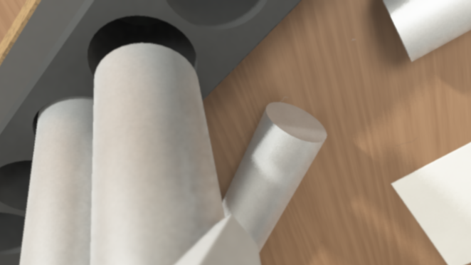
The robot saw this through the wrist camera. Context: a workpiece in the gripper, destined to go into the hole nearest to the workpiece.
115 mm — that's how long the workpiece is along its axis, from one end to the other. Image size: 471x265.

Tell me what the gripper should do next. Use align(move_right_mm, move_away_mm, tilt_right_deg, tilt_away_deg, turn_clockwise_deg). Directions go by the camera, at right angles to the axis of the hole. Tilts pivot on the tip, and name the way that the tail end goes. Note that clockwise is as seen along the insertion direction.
align(-0.5, -0.5, 0, 0, 0)

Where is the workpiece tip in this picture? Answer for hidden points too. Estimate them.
x=148, y=86

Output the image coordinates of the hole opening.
x=144, y=63

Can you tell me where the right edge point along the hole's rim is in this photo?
x=197, y=64

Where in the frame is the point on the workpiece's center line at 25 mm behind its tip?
x=154, y=148

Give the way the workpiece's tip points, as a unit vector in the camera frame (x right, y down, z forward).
[-0.26, -0.79, 0.56]

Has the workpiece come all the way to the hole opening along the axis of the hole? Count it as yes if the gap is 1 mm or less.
no

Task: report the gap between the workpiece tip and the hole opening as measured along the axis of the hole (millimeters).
10.4

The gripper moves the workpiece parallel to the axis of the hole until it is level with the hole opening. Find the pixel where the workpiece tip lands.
x=146, y=64

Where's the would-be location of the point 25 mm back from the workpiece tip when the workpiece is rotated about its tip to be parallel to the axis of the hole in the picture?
x=154, y=148
